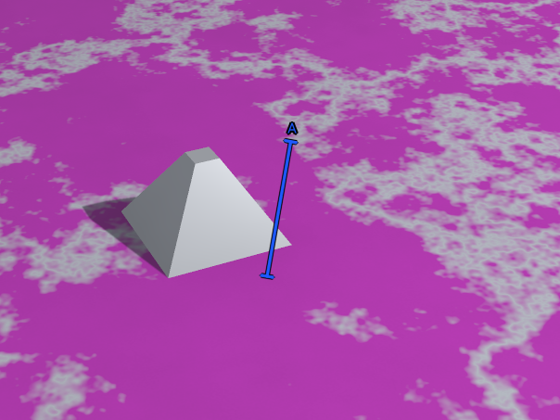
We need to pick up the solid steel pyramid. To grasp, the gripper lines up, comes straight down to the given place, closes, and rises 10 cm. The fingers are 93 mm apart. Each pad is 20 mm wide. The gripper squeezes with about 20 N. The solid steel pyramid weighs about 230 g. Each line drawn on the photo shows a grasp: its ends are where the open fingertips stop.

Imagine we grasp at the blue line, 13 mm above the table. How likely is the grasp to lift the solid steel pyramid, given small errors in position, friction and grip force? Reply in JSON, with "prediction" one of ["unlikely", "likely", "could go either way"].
{"prediction": "unlikely"}
